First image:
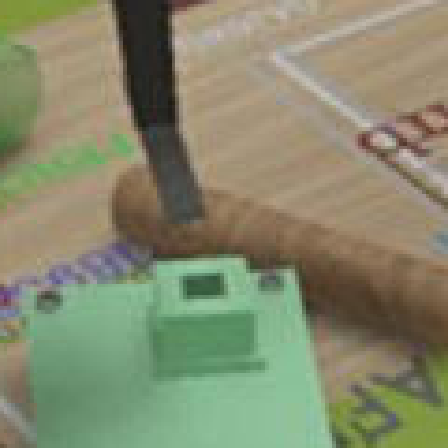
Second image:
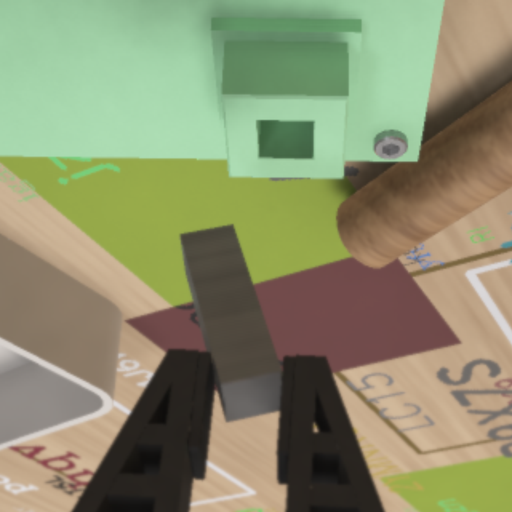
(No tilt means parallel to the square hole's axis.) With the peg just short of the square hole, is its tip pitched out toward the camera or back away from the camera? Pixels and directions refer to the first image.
Out toward the camera
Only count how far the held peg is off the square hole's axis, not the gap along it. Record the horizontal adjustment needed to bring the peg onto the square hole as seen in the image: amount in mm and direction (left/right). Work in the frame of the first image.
2.5 mm right
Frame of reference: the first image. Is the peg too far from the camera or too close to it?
Too close to the camera, by 10.9 mm.
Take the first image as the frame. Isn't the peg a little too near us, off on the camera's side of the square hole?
Yes
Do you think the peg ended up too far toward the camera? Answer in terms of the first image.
Yes
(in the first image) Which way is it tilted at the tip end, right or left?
right
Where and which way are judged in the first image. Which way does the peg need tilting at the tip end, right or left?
Left
